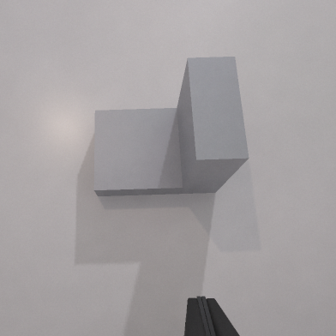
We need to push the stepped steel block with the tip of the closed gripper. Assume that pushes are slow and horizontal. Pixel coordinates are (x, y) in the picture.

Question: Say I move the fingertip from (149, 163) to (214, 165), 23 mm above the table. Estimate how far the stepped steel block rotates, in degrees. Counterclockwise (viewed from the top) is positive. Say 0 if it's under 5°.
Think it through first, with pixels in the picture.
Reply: In the picture, it goes mostly right.
The center of mass is at (177, 141).
The push's line passes below the center of mass.
Pushing right, below the center of mass, turns it counterclockwise.
Answer: 34
